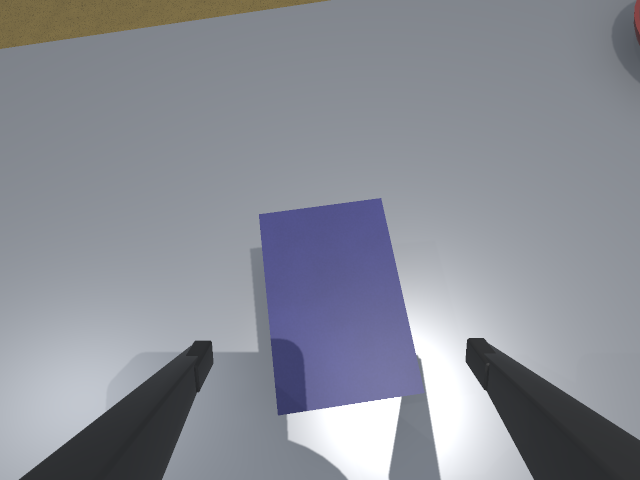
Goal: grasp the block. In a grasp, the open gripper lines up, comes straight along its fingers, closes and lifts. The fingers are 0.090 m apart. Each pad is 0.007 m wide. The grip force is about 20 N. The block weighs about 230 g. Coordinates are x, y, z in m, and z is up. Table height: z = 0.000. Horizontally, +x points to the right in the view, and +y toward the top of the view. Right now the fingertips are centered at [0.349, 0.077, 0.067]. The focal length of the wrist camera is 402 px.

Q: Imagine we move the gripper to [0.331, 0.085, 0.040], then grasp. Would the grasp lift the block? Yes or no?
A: No

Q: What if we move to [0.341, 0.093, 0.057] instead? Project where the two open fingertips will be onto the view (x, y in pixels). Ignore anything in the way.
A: [203, 314] and [432, 312]

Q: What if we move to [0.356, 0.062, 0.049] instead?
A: [240, 398] and [474, 396]
